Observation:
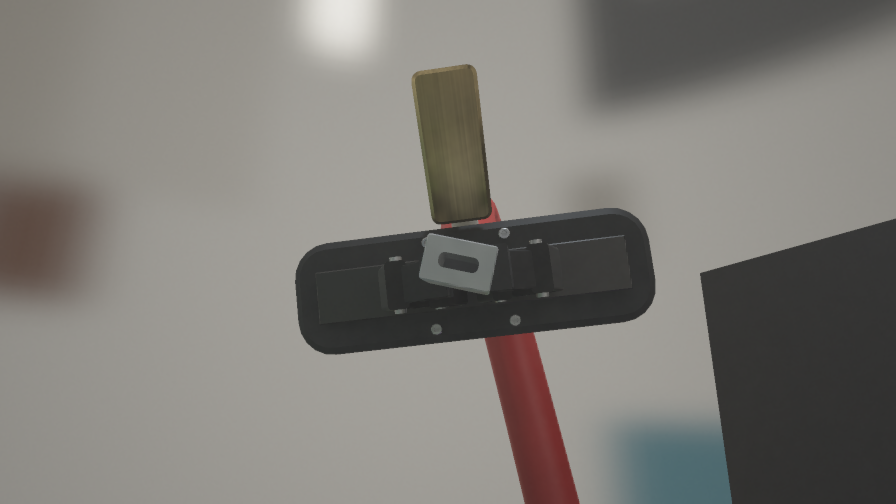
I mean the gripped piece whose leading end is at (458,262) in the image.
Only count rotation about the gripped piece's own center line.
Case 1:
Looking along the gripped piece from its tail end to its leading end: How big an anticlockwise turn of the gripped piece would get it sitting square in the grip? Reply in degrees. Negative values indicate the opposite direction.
-19
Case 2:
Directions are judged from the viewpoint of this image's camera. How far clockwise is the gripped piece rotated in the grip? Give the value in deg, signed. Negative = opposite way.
19
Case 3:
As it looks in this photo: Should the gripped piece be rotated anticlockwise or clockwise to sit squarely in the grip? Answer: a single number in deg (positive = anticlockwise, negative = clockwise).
19
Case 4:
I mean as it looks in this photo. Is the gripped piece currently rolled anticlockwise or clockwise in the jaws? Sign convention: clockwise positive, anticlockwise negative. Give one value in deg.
19
